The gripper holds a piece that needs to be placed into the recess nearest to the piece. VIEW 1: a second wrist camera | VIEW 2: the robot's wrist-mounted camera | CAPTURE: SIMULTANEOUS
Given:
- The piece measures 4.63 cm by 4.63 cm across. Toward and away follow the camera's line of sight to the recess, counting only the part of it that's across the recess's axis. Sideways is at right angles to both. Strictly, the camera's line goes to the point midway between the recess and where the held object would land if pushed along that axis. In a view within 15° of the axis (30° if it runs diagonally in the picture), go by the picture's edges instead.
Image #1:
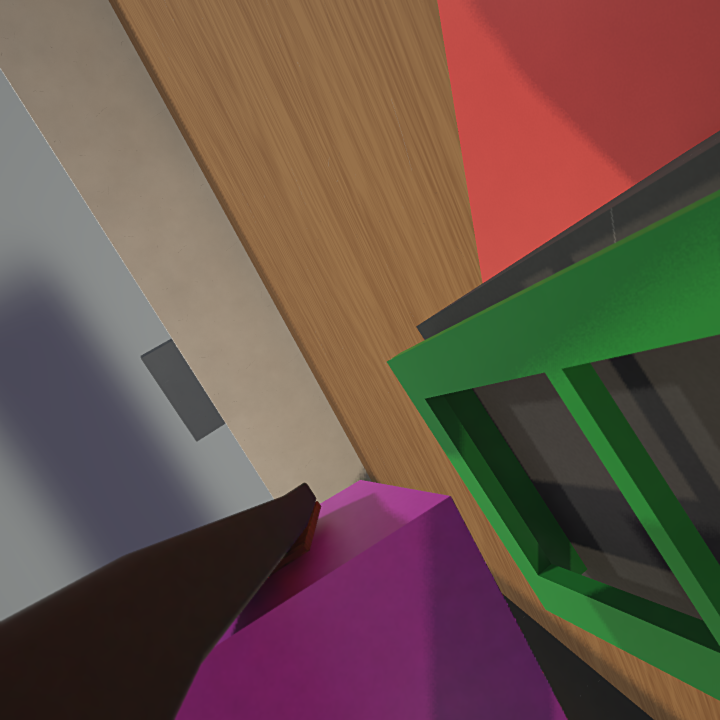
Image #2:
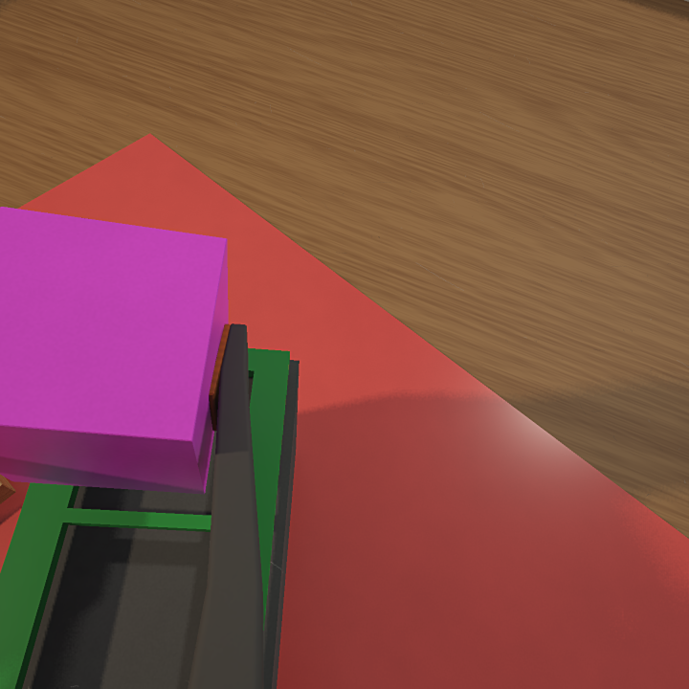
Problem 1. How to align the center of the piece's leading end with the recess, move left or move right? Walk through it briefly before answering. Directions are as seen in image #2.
Leading end at (131, 402), recess at (168, 433)
Gap along the axis ≈ 24.1 mm
Pushed straight in, it lands at (151, 432)
Its miss has a component of 16.7 px left
Scale that way ≈ 3.25 px/mm
Offset = 16.7 / 3.25 = 5.1 mm
=> Right
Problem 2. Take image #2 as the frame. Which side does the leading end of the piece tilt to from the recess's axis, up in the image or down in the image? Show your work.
Leading end at (131, 402)
30 mm back along its center line: (108, 355)
If it were straight, that would be at (96, 350)
The difference has a component of 3.7 px down in the image
At about 4.06 px/mm, that's 3.7 / 4.06 = 0.9 mm
Its tail end leans asin(0.9 / 30) = 2° that way, so its leading end points up in the image
=> Up
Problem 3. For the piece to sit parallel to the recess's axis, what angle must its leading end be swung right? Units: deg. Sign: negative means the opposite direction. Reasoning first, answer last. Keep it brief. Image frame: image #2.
Leading end at (131, 402)
30 mm back along its center line: (108, 355)
If it were straight, that would be at (96, 350)
The difference has a component of 13.3 px right
At about 4.62 px/mm, that's 13.3 / 4.62 = 2.9 mm
Its tail end leans asin(2.9 / 30) = 6° that way, so its leading end points left
=> 6
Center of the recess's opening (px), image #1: (540, 497)
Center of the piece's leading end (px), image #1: (457, 604)
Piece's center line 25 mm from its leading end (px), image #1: (332, 694)
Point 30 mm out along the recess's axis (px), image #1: (415, 602)
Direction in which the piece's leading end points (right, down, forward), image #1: [0.85, -0.43, 0.31]
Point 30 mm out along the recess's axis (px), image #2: (145, 395)
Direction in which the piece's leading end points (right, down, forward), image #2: [-0.19, 0.45, 0.87]
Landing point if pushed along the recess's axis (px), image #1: (555, 520)
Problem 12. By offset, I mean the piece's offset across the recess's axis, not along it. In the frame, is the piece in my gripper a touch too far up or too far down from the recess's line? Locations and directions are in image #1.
down
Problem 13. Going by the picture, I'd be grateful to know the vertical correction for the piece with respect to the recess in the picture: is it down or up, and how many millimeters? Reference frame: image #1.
Up, 4.6 mm
